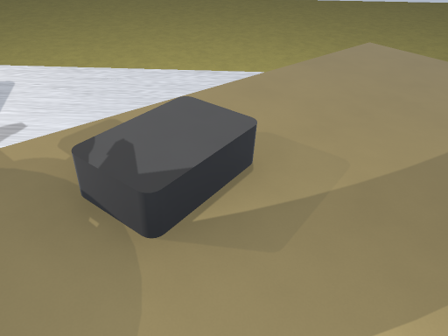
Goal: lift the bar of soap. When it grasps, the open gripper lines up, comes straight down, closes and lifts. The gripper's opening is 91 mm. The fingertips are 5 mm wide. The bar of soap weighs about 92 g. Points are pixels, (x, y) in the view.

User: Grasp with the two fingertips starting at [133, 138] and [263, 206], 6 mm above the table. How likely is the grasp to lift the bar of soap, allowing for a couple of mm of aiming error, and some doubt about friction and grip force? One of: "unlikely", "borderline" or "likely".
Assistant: likely
